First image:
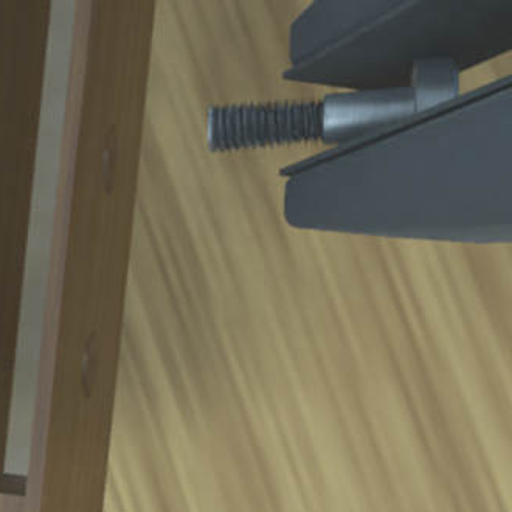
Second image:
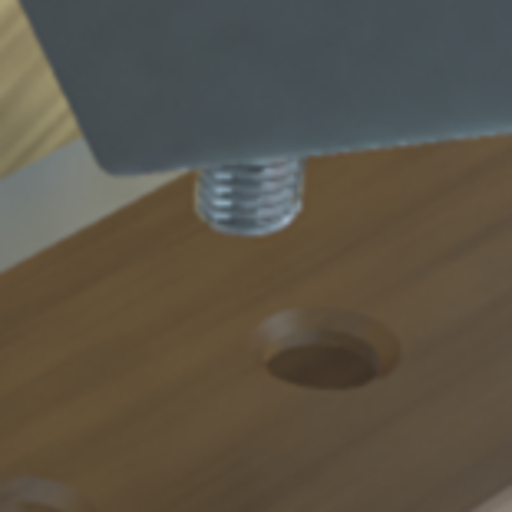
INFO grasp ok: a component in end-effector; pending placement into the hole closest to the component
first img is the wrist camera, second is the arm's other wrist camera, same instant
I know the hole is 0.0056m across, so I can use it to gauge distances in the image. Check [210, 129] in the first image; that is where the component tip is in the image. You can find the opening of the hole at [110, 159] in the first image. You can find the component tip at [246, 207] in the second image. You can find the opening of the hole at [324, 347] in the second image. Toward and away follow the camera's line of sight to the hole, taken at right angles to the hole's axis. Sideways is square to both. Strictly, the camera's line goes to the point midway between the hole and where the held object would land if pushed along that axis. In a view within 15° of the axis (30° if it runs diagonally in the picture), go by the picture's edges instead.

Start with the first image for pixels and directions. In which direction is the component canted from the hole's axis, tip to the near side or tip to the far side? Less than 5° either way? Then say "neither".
neither

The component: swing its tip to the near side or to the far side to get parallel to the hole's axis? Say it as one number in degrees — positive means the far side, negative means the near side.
-1

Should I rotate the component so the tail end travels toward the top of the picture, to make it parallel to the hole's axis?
No

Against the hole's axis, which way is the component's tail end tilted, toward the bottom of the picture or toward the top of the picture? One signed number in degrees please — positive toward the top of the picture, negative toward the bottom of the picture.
5
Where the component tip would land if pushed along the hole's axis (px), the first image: [119, 129]
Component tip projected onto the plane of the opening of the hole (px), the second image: [227, 355]

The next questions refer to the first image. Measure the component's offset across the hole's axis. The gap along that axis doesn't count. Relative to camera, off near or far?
Far
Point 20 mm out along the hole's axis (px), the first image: [319, 161]
